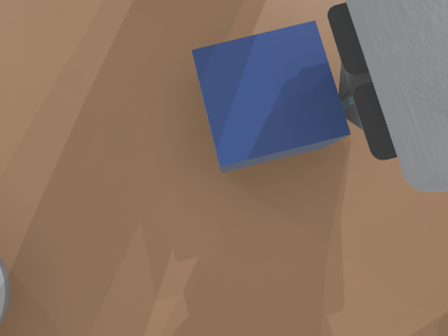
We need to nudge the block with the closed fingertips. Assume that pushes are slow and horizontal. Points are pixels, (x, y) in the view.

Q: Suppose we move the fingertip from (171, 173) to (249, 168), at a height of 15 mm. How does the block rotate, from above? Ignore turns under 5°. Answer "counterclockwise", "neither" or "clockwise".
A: counterclockwise
